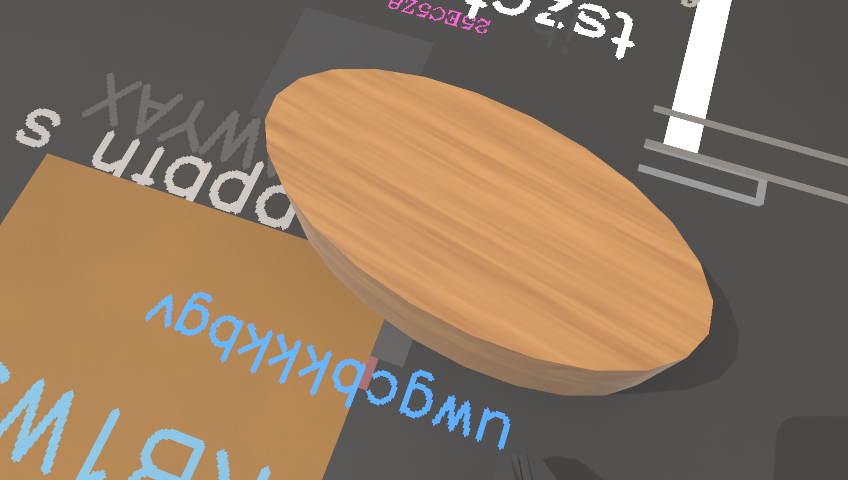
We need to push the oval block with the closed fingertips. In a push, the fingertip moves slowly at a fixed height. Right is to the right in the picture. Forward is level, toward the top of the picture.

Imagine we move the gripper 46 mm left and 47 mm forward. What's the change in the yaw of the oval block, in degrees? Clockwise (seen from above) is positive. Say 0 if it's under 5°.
0

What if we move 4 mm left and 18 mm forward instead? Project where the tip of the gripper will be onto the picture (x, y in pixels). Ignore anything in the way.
(491, 384)

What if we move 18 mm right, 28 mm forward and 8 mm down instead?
(587, 344)

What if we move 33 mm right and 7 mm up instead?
(701, 478)
